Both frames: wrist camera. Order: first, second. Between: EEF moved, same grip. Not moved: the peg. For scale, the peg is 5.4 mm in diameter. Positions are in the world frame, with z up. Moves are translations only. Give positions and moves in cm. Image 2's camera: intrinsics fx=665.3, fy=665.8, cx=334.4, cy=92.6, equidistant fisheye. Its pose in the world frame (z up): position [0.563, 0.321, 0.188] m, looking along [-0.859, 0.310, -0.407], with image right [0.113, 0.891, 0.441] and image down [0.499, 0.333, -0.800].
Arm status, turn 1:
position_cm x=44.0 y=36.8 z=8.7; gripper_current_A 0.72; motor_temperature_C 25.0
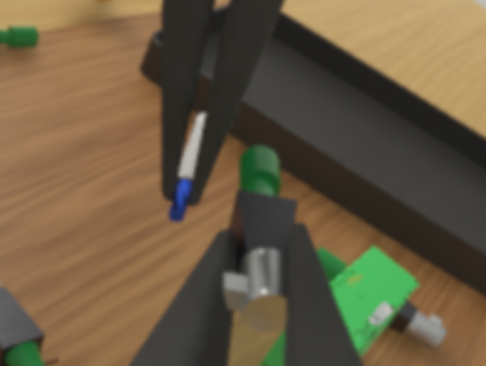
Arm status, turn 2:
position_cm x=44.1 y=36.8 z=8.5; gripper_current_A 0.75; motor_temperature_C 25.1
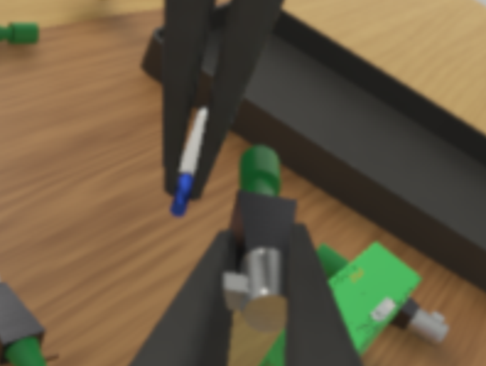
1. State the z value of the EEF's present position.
8.5
